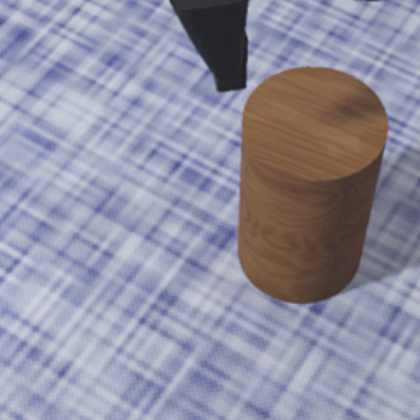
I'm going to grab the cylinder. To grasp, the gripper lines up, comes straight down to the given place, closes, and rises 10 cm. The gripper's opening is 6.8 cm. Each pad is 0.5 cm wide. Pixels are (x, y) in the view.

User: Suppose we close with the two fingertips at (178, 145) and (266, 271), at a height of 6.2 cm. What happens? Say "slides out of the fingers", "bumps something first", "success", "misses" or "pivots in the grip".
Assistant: misses
